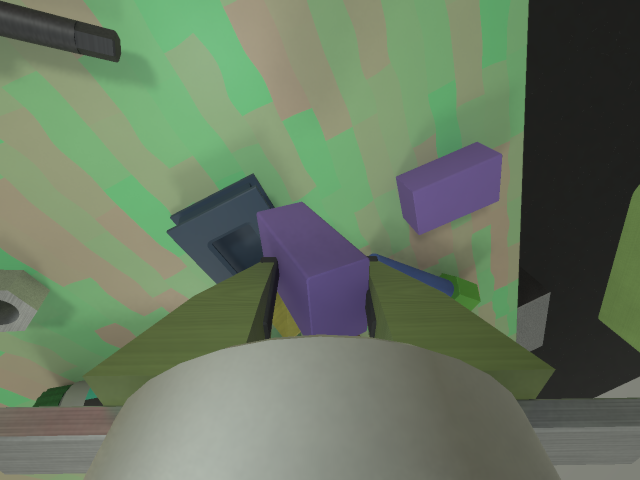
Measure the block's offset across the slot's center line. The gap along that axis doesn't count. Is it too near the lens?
Yes
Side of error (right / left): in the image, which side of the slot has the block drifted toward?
Right
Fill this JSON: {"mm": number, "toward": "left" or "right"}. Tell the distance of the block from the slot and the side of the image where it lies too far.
{"mm": 17.4, "toward": "right"}
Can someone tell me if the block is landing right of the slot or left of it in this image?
It's landing right of it.
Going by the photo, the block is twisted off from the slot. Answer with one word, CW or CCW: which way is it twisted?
CW
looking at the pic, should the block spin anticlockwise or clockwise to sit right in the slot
anticlockwise
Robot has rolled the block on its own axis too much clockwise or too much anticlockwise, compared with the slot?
clockwise
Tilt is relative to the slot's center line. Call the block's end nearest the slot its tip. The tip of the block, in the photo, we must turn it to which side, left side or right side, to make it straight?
right
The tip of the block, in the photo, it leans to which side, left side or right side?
left
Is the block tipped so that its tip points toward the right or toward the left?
Its tip points toward the left.
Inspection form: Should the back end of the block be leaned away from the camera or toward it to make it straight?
The back end should be leaned 6° away from the camera.
